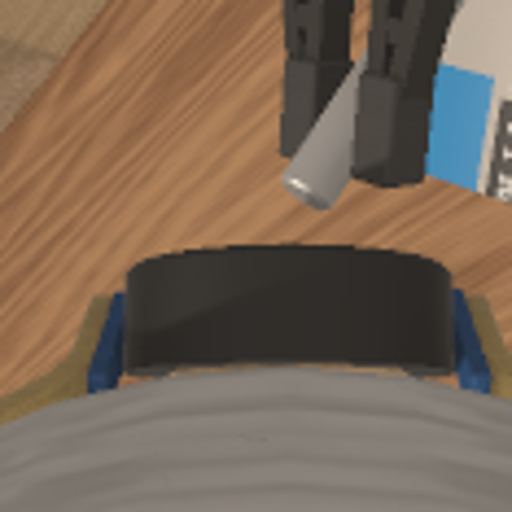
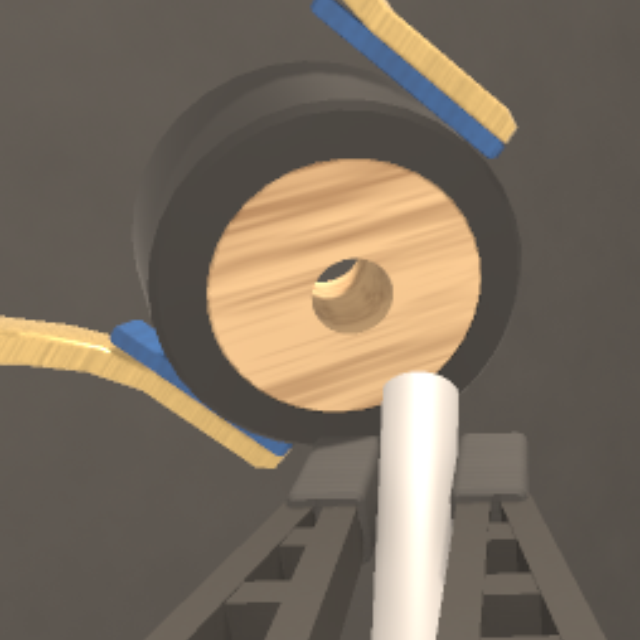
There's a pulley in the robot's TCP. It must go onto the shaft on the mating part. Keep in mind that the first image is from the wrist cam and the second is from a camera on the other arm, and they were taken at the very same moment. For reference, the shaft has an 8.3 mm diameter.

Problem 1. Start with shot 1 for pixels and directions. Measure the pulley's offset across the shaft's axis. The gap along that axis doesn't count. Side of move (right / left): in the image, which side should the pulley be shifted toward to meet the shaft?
Left
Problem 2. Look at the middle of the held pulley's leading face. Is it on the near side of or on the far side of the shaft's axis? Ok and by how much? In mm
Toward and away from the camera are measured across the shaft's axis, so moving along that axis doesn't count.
Near side, 6.9 mm
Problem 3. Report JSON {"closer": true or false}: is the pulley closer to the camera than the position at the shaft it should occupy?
{"closer": true}
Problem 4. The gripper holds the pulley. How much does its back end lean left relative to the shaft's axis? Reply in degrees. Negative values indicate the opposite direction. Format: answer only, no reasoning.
-33
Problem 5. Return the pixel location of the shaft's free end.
[303, 196]
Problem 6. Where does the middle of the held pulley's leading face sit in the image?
[288, 272]
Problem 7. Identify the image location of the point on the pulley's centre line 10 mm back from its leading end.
[288, 348]
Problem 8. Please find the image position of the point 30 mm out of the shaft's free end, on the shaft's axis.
[184, 377]
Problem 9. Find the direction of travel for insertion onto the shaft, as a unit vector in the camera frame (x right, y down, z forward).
[0.54, -0.83, 0.14]
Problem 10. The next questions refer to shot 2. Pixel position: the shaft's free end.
[420, 388]
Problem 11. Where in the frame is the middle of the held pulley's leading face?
[353, 297]
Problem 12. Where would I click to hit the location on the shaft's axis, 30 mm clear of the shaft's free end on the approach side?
[426, 179]
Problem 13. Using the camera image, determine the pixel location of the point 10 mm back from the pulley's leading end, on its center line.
[330, 258]
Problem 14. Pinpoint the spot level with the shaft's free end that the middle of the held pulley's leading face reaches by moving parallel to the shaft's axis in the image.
[348, 382]
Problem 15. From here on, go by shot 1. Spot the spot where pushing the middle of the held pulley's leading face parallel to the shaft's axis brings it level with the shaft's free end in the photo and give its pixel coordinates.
[333, 202]
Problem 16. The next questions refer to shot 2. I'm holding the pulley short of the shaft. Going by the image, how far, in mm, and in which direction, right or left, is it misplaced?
7.9 mm, left
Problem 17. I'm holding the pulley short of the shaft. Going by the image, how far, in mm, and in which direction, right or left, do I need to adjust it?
7.9 mm, right
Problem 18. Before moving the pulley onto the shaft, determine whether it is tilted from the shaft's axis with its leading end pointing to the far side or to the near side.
Near side
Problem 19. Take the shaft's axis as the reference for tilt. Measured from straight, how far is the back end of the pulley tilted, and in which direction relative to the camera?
28°, away from the camera
